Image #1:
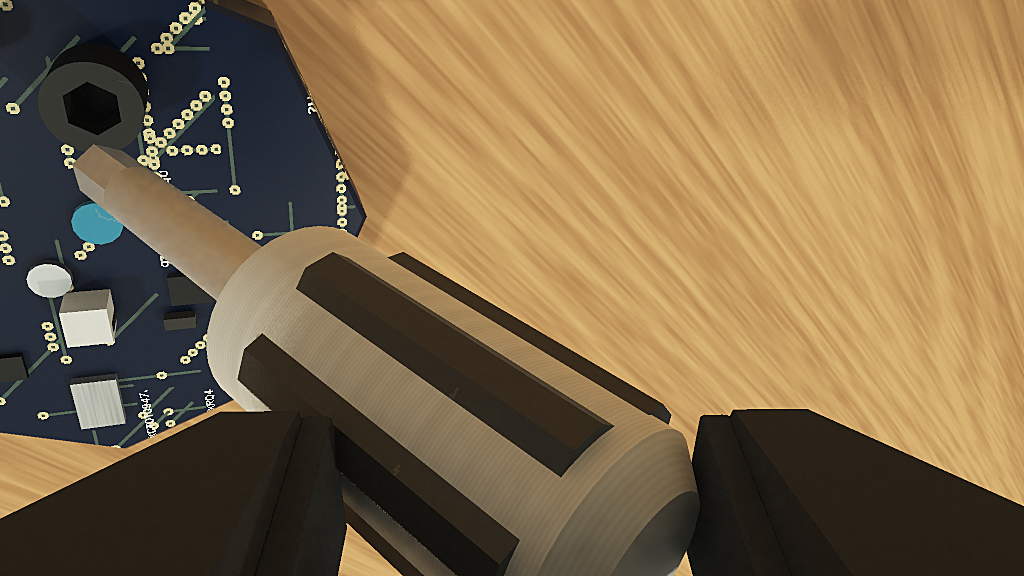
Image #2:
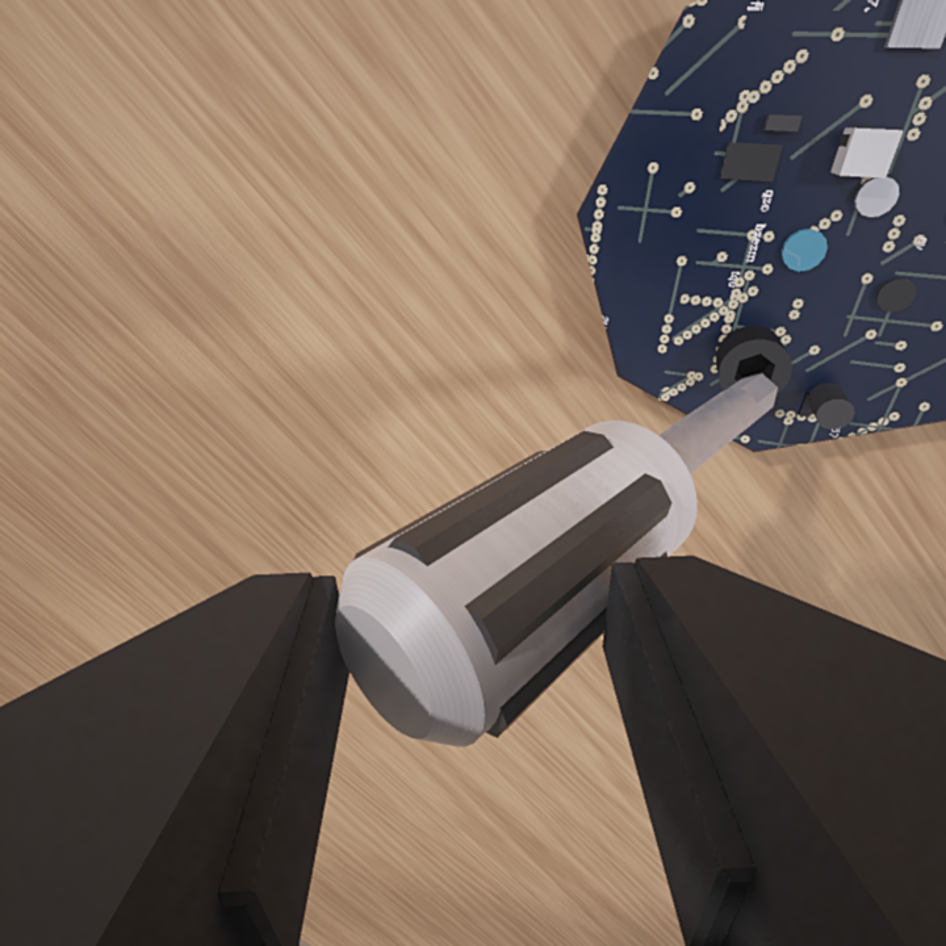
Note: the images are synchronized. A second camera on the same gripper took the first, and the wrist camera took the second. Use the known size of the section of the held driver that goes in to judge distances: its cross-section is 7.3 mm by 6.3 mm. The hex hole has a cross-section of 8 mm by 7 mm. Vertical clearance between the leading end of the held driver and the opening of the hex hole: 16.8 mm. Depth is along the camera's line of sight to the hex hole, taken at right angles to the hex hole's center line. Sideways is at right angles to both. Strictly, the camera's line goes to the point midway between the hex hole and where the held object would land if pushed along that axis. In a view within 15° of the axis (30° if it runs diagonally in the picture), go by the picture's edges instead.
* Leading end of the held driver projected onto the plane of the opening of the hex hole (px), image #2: (746, 360)
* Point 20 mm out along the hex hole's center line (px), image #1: (74, 162)
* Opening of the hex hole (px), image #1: (92, 109)
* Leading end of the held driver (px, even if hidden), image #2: (758, 392)

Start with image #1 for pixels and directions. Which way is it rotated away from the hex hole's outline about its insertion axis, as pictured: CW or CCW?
CCW

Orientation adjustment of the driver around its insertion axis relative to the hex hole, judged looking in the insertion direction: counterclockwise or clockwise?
clockwise
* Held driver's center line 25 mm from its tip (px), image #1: (195, 240)
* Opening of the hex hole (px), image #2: (754, 372)
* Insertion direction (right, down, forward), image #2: [0.27, -0.50, 0.82]

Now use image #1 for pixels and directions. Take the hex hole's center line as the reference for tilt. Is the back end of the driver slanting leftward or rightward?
It slants rightward.

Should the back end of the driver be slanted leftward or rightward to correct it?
It should be slanted leftward.

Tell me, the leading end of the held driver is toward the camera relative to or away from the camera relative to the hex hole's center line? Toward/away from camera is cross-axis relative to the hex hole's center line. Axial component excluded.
Away

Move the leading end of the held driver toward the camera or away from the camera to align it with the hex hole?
Toward
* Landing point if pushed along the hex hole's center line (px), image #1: (111, 123)
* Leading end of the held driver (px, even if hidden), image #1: (99, 169)
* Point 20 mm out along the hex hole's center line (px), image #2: (769, 412)
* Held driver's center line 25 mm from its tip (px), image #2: (695, 438)
